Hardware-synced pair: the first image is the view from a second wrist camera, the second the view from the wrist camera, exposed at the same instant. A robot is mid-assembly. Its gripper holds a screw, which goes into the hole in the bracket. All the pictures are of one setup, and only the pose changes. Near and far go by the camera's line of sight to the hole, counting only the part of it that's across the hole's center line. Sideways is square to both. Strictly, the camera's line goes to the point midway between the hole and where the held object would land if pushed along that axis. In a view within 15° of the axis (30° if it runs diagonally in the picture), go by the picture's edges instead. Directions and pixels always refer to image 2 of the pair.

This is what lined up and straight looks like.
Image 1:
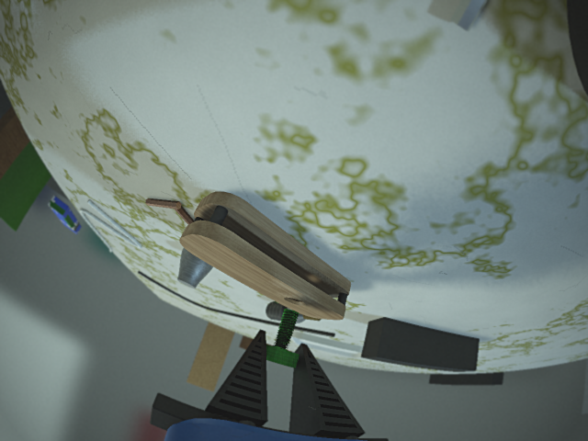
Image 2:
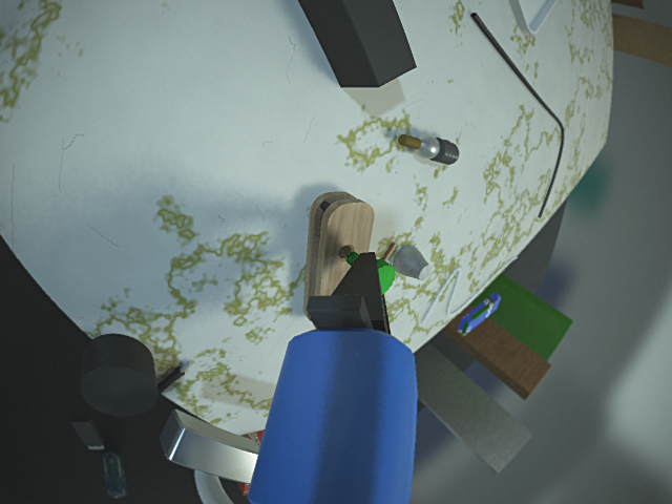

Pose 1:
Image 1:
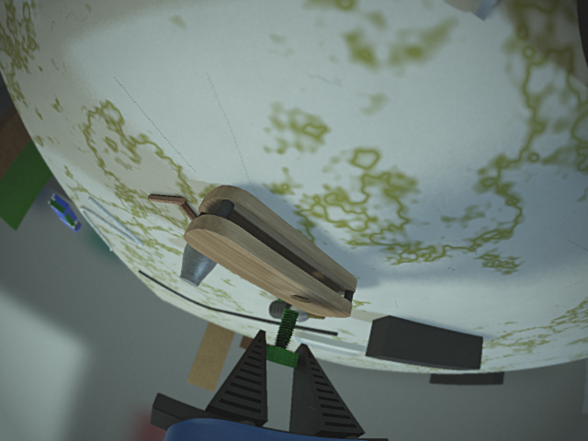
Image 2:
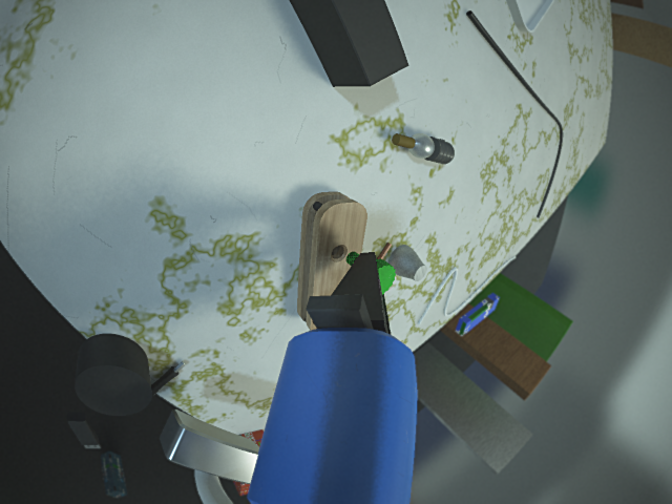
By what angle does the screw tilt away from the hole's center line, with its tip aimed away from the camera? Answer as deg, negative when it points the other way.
0
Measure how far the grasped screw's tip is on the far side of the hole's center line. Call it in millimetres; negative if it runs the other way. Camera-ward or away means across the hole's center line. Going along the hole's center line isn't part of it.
3
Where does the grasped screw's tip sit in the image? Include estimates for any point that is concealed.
(351, 257)

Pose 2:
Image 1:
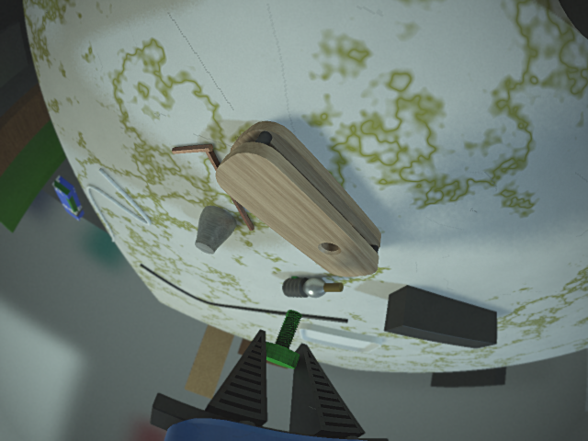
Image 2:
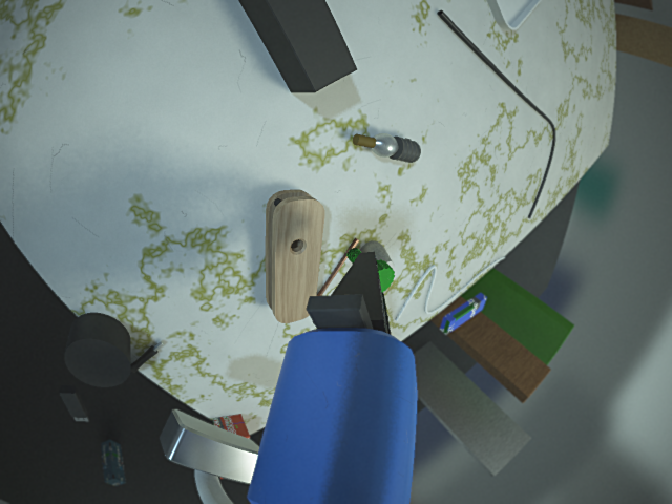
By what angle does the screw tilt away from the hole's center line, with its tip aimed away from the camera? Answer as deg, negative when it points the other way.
-5
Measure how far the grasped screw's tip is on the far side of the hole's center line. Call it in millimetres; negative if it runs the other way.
8
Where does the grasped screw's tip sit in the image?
(352, 253)
